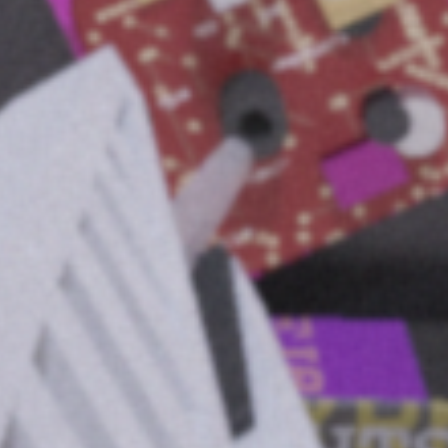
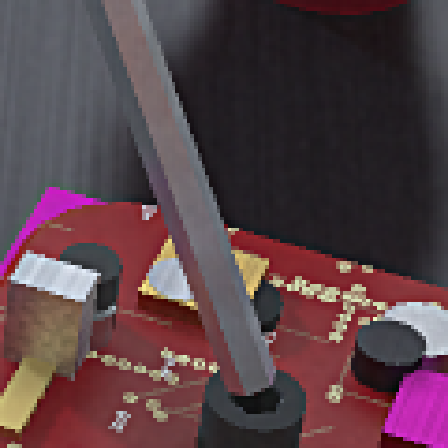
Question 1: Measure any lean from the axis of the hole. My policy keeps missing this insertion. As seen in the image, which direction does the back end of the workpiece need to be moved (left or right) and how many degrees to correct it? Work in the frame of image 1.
Right, 5 degrees
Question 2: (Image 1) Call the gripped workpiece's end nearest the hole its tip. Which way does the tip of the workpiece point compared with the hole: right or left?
Right
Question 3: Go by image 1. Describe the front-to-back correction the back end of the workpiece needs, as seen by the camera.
Leaning away from the camera
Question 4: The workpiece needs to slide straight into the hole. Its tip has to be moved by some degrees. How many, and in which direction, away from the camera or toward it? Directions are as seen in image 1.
25 degrees, toward the camera.
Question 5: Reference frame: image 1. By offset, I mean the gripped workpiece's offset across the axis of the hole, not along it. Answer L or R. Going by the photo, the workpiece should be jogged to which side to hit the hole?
R
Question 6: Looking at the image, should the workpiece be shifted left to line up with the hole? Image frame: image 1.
No
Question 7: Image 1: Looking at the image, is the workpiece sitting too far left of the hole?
Yes
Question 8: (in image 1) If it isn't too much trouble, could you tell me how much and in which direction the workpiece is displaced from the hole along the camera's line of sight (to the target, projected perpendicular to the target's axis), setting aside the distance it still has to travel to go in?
0.9 mm away from the camera
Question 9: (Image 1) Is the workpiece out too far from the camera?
Yes
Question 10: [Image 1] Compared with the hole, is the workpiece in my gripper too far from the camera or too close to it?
It's too far from the camera.
